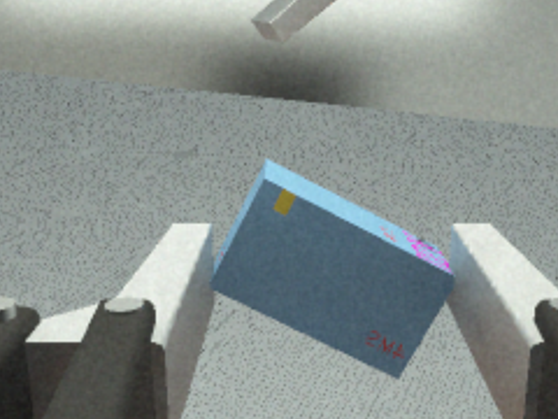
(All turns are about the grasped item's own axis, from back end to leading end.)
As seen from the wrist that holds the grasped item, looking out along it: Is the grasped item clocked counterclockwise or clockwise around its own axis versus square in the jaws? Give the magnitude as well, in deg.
clockwise, 28 degrees
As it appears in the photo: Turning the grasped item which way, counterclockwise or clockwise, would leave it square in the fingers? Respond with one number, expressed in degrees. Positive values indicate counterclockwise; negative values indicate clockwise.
28
